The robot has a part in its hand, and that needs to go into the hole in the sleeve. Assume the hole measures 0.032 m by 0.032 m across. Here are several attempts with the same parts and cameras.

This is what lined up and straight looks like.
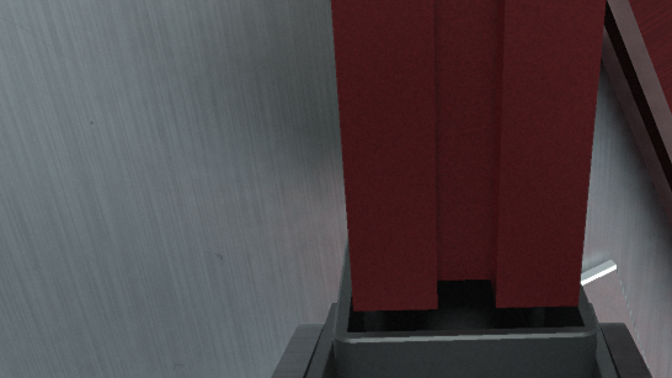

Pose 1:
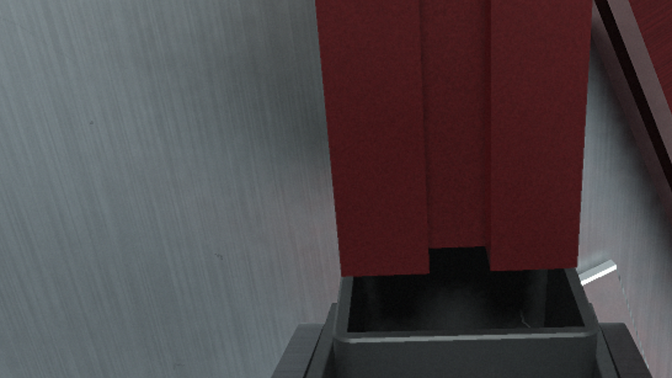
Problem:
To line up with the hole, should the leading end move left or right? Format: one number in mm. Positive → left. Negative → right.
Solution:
-0.9

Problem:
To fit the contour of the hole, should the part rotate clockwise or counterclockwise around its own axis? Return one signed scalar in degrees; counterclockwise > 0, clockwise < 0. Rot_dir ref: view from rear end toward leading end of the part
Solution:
0

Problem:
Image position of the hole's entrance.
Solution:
[460, 275]

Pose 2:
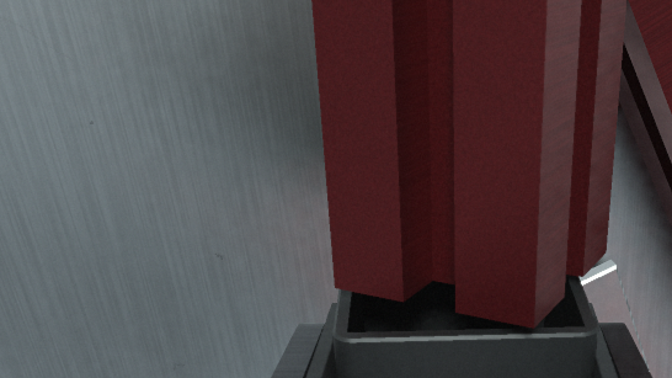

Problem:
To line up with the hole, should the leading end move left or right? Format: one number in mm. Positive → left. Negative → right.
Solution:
+2.5

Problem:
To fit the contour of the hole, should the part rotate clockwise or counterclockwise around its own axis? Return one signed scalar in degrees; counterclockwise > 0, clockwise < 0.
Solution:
+29

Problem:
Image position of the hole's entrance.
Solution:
[460, 275]

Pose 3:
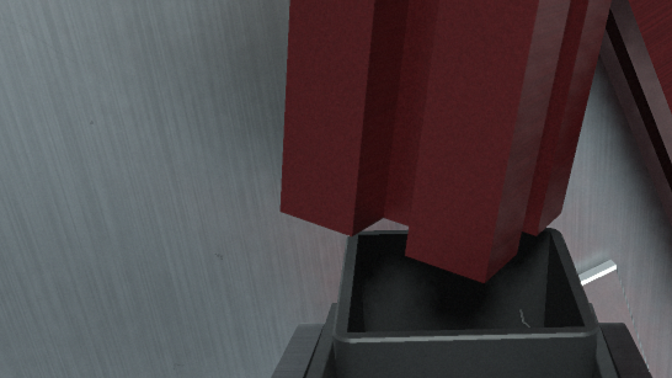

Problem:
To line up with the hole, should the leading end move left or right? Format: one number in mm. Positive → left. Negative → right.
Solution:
-4.4

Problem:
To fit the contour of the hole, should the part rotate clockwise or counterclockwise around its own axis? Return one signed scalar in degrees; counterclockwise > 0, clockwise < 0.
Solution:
+28

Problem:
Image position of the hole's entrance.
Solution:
[460, 275]

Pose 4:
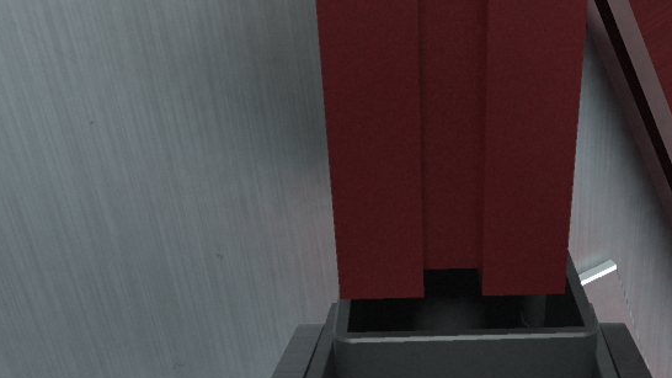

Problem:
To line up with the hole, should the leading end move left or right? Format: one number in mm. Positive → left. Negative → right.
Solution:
-1.9

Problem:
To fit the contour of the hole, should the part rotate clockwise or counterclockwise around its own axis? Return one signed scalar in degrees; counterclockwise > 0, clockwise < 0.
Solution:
0

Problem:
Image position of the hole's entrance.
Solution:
[460, 275]

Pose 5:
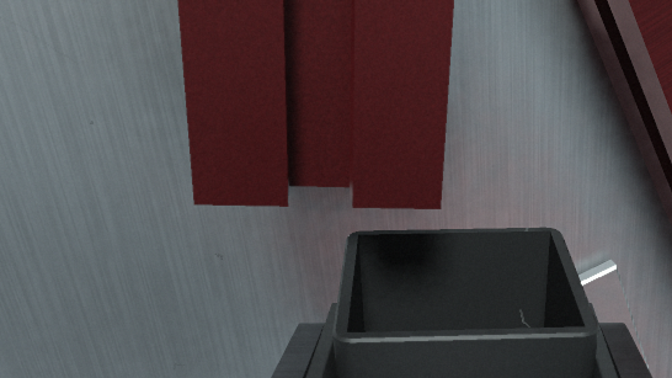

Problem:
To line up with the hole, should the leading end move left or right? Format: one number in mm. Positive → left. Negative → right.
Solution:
-19.7

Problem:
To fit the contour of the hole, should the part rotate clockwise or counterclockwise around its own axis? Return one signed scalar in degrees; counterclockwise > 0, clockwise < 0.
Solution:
-6

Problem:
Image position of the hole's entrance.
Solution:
[460, 275]

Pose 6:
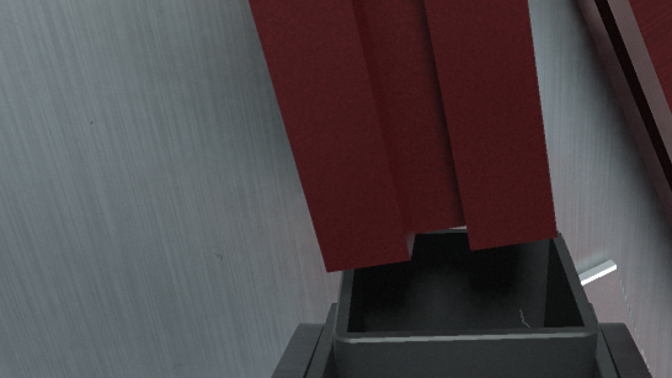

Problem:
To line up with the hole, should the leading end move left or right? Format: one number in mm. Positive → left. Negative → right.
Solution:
-2.2

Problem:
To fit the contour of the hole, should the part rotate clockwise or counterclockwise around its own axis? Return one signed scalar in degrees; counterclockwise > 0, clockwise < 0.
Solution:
+5

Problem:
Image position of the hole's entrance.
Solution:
[460, 275]

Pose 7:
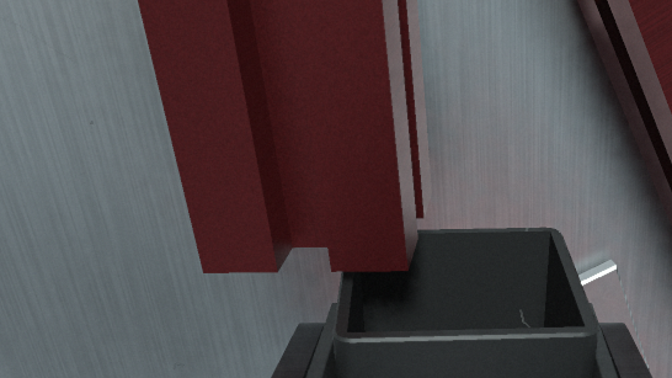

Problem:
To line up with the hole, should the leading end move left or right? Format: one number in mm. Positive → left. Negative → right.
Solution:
-20.1

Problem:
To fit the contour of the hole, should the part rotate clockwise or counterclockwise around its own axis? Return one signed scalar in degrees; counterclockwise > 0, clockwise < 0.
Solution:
+8

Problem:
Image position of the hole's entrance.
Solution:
[460, 275]
